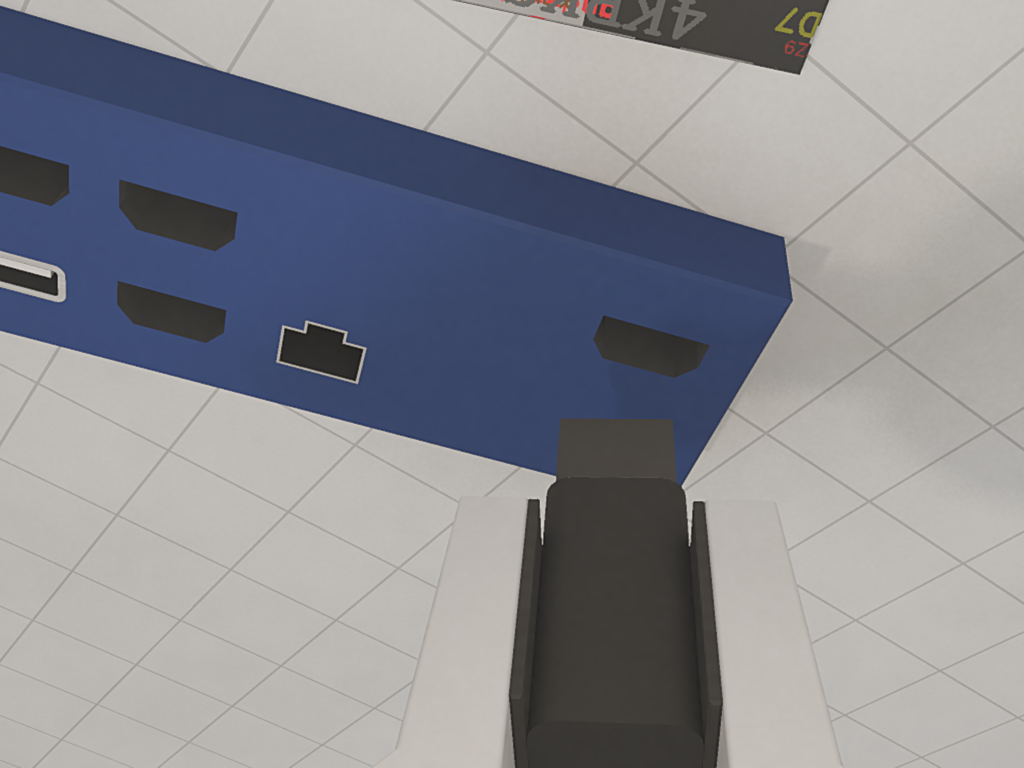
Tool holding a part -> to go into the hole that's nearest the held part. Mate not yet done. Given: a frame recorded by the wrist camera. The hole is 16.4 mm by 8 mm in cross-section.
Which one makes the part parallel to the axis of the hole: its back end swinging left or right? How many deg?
2 deg left

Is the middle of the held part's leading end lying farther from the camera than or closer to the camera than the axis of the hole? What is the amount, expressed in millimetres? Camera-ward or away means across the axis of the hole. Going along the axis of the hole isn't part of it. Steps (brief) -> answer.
Tip at [616, 437], hole at [647, 349]
Gap along the axis ≈ 13.6 mm
Pushed straight in, it lands at [618, 372]
Its miss has a component of 23.9 px farther from the camera
Scale that way ≈ 4.98 px/mm
Offset = 23.9 / 4.98 = 4.8 mm
Answer: 4.8 mm farther

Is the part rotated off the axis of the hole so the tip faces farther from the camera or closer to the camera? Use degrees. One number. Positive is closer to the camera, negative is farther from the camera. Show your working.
If it were straight, the part would be seen about 46° from end-on
It's seen about 39° from end-on
Its back end leans 46 - 39 = 7° closer to the camera, so its tip points farther from the camera
Answer: -7

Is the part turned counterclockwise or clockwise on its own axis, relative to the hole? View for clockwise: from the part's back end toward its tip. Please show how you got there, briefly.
Across its tip, its midline runs from [560, 437] to [671, 438]
Matched to the hole, that would run from [563, 423] to [668, 452]
So it's rolled about 19° counterclockwise
Answer: Counterclockwise

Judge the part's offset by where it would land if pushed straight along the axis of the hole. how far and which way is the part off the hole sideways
4.2 mm left

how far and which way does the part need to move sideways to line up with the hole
4.2 mm right

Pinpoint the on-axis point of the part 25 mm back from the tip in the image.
[615, 566]

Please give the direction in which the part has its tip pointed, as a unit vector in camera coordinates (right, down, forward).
[0.08, -0.59, 0.80]

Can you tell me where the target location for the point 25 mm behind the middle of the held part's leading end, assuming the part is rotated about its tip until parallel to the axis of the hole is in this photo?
[609, 581]
